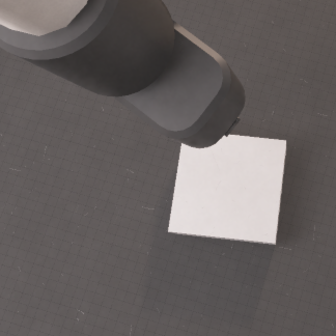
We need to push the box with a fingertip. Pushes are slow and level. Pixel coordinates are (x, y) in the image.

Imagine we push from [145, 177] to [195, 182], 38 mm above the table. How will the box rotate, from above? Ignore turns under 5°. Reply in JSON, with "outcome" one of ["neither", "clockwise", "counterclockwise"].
{"outcome": "neither"}
